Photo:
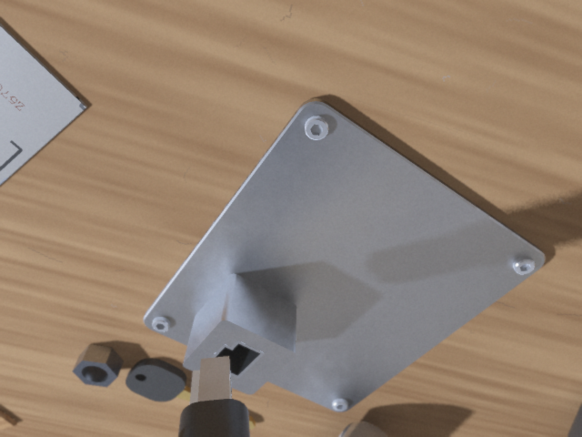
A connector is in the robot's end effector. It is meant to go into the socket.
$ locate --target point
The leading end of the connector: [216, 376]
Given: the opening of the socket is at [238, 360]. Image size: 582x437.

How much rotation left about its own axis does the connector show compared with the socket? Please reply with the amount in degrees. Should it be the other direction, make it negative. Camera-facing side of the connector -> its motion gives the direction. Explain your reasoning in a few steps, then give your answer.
Across its leading end, its midline runs from [198, 378] to [235, 374]
Matched to the socket, that would run from [200, 369] to [232, 383]
So it's rolled about 35° left
Answer: +35

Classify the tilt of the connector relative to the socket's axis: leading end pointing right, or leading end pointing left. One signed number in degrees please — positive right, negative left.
-6

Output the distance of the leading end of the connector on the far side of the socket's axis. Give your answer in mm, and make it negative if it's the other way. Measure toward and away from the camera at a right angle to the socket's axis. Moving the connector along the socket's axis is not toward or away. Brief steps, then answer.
Leading end at [216, 376], socket at [238, 360]
Gap along the axis ≈ 12.1 mm
Pushed straight in, it lands at [223, 337]
Its miss has a component of 20.7 px toward the camera
Scale that way ≈ 2.44 px/mm
Offset = 20.7 / 2.44 = 8.5 mm
Answer: -8.5

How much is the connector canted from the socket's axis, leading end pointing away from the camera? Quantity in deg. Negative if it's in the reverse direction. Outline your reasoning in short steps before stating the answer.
Leading end at [216, 376]
10 mm back along its center line: [216, 406]
If it were straight, that would be at [209, 414]
The difference has a component of 6.5 px toward the camera
At about 2.57 px/mm, that's 6.5 / 2.57 = 2.5 mm
Its rear end leans asin(2.5 / 10) = 14° that way, so its leading end points away from the camera
Answer: +14

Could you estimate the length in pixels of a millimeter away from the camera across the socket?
2.3

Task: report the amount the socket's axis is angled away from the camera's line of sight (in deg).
52 deg

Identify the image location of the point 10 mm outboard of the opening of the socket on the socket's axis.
[233, 392]

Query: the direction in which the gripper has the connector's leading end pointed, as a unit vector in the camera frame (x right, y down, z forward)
[-0.12, -0.38, 0.92]
